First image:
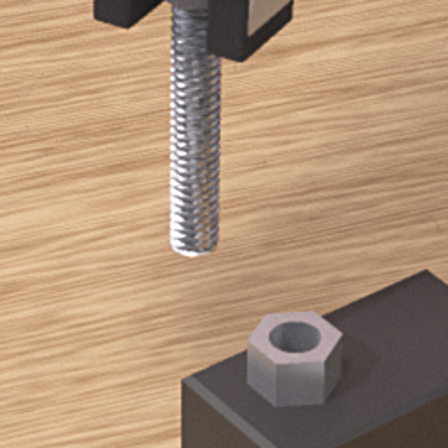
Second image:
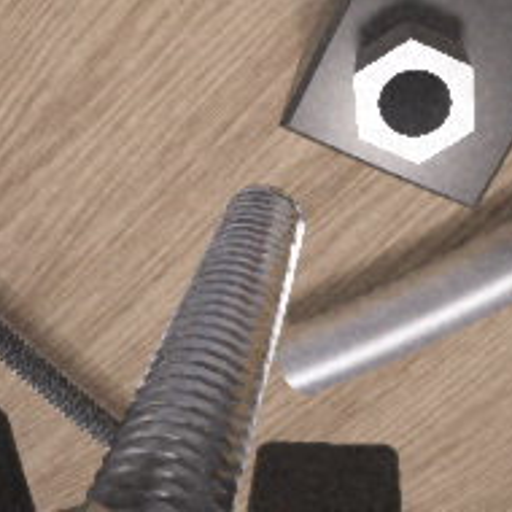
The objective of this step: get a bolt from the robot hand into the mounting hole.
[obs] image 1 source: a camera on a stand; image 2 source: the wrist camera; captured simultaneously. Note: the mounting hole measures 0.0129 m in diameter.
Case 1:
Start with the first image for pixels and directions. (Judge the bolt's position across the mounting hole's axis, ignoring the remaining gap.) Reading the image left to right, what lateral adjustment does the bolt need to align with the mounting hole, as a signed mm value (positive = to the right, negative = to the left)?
+24.4 mm

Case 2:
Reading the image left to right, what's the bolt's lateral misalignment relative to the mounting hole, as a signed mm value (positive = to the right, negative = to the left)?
-24.4 mm

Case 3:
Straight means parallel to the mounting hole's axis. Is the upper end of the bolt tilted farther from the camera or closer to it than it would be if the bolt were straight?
farther

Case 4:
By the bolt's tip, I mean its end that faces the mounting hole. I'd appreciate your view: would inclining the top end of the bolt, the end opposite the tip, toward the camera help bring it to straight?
Yes

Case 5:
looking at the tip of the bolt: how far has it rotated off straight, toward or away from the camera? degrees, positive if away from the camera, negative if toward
-3°

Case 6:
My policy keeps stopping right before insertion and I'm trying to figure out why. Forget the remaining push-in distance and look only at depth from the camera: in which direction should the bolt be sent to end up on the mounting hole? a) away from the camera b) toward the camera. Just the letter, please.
b

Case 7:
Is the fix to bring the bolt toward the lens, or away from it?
Toward the lens, 2.3 mm.

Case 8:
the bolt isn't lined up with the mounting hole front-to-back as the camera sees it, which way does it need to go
forward, toward the camera
